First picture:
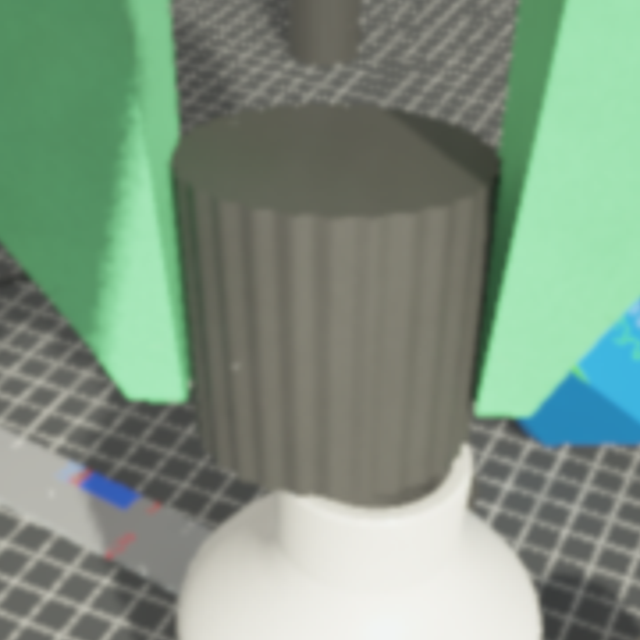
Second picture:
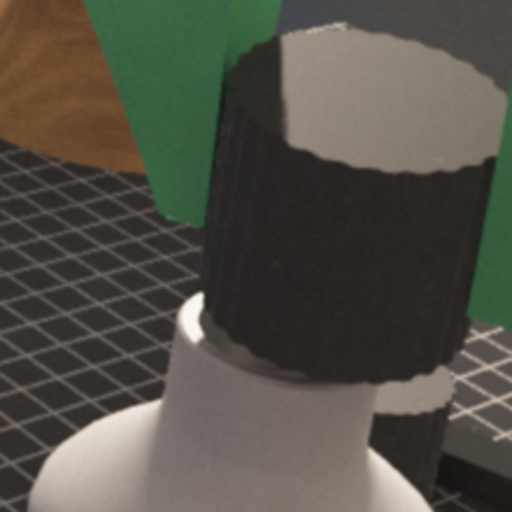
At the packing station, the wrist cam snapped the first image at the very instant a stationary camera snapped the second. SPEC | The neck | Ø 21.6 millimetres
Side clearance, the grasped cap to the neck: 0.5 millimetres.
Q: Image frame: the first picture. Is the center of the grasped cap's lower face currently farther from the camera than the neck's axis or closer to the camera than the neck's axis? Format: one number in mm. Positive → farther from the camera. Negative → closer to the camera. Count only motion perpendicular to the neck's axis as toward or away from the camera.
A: -1
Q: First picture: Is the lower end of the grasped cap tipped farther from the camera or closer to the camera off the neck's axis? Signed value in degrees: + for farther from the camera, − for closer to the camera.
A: -8
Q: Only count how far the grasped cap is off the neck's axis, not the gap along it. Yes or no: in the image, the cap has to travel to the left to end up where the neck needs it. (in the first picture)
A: No
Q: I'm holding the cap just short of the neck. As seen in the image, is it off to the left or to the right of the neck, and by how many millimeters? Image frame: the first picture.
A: To the left, 4 mm
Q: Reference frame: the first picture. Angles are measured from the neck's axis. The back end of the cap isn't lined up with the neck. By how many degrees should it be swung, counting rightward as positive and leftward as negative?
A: +2°
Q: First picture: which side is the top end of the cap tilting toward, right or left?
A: left
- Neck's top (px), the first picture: (371, 452)
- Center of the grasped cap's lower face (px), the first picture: (333, 421)
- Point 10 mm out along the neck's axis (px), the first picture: (378, 370)
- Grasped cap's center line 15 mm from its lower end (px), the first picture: (335, 270)
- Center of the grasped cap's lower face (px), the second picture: (332, 301)
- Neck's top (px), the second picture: (281, 333)
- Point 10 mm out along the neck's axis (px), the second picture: (298, 247)
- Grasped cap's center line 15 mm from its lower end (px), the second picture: (356, 178)
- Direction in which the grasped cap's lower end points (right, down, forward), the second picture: [-0.07, 0.88, 0.47]
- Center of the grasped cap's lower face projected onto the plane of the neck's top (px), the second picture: (323, 341)
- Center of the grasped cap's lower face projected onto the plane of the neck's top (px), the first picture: (332, 459)
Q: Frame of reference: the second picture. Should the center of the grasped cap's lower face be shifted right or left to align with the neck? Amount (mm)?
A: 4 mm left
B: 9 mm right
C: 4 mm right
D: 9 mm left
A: A
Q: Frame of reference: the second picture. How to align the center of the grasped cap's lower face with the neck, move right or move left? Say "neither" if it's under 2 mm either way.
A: Left
